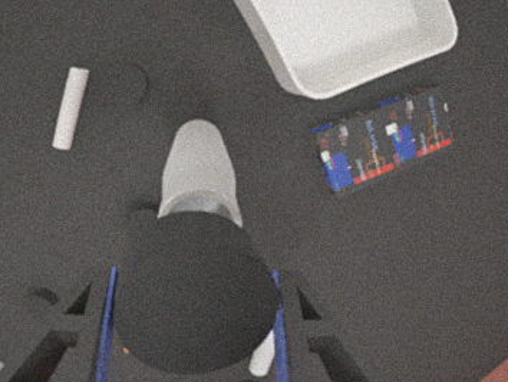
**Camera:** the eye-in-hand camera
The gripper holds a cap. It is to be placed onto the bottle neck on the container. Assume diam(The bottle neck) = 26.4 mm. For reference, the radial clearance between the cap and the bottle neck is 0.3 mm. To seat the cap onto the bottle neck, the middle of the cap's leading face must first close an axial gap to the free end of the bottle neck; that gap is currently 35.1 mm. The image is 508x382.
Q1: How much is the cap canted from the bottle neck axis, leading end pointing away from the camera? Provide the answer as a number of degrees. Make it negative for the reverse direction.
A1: 0
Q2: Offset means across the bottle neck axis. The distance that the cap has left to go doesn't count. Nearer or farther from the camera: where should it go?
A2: farther
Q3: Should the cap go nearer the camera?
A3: No
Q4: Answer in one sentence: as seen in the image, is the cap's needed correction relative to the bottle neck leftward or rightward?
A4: Its needed correction is rightward.
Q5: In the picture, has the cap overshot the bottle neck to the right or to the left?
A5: It has overshot to the left.
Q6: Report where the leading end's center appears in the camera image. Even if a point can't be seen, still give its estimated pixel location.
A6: (189, 276)
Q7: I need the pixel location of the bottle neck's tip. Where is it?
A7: (199, 228)
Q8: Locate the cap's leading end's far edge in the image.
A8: (189, 329)
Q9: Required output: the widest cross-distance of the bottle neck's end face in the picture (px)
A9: 82
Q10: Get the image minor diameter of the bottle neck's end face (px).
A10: 74
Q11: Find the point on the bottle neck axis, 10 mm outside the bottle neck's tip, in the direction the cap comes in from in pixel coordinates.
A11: (199, 244)
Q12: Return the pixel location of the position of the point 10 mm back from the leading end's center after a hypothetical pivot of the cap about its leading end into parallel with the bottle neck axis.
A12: (188, 305)
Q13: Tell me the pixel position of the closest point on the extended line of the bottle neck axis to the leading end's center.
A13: (199, 298)
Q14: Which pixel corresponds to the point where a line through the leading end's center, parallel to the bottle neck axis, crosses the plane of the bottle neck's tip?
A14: (192, 211)
